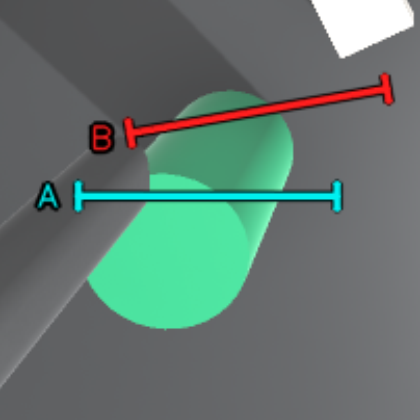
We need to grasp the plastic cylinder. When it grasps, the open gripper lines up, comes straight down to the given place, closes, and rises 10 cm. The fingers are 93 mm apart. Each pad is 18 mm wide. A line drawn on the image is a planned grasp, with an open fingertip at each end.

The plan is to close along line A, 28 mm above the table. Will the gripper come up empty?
No.
